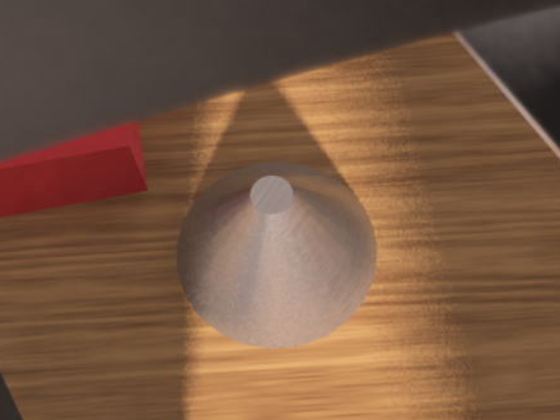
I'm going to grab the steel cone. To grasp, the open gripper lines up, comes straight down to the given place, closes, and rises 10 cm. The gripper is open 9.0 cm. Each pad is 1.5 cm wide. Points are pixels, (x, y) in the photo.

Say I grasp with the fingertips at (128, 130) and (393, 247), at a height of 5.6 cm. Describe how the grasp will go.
The fingers miss it, and close on air.
